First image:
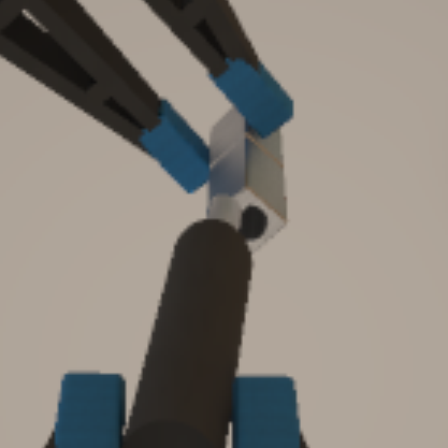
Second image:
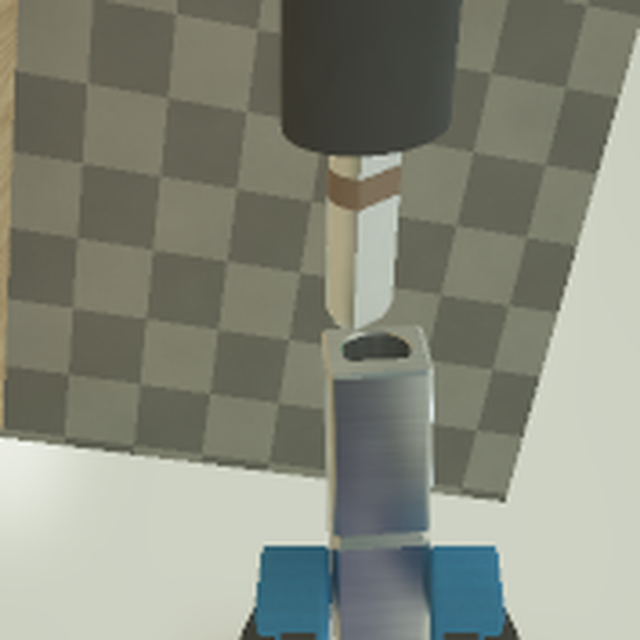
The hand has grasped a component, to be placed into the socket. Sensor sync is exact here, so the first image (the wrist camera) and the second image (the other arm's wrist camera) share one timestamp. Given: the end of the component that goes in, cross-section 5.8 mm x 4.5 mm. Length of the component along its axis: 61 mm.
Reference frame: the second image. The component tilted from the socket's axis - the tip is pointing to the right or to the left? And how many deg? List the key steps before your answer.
Tip at x=358, y=318
20 mm back along its center line: x=369, y=83
If it were straight, that would be at x=354, y=76
The difference has a component of 14.5 px to the right
At about 13.32 px/mm, that's 14.5 / 13.32 = 1.1 mm
Its tail end leans asin(1.1 / 20) = 3° that way, so its tip points to the left
=> left, 3°

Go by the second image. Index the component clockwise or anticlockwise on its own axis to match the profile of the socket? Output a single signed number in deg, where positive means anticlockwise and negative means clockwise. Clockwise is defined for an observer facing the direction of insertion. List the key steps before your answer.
Across its tip, its midline runs from x=343, y=310 to x=373, y=325
Matched to the socket, that would run from x=356, y=307 to x=360, y=328
So it's rolled about 42° anticlockwise
=> -42

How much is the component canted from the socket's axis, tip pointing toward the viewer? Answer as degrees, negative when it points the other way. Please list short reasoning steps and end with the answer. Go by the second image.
Tip at x=358, y=318
20 mm back along its center line: x=369, y=83
If it were straight, that would be at x=354, y=76
The difference has a component of 5.5 px toward the viewer
At about 3.94 px/mm, that's 5.5 / 3.94 = 1.4 mm
Its tail end leans asin(1.4 / 20) = 4° that way, so its tip points away from the viewer
=> -4

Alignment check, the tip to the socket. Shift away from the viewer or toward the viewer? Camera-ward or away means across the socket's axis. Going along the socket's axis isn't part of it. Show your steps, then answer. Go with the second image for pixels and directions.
The second image: tip at x=358, y=318, socket at x=376, y=348
The first image: tip at x=223, y=207, socket at x=247, y=223
Let g be the gap along the axis, d the offset away from the second image's camera, and s the offset to the right in the second image
s ≈ -1.6 mm
In the second image it looks 2.6 mm out along the axis: 0.89 g + 0.47 d = 2.6
In the first image it looks -3.6 mm across the axis (right is positive): 0.63 d - 0.78 s = -3.6
Solving: g = 7.0 mm, d = -7.7 mm
=> away
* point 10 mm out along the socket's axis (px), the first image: x=247, y=256
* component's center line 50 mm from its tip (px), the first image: x=182, y=409
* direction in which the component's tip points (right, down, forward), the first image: [0.09, -0.59, 0.80]
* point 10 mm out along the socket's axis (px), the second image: x=376, y=247
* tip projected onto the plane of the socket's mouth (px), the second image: x=359, y=388
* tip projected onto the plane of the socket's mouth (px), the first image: x=224, y=186
